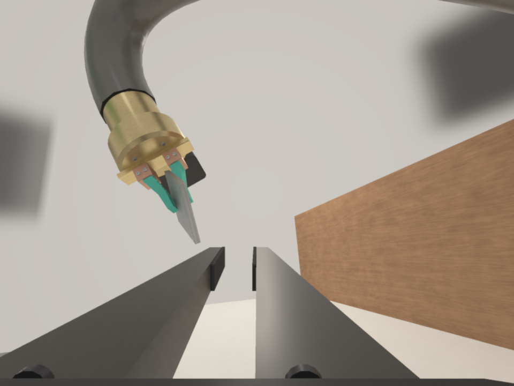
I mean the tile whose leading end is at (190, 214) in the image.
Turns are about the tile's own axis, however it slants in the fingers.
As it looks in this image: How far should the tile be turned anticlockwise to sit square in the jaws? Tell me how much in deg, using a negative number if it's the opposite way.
17
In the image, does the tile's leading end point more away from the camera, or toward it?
Toward
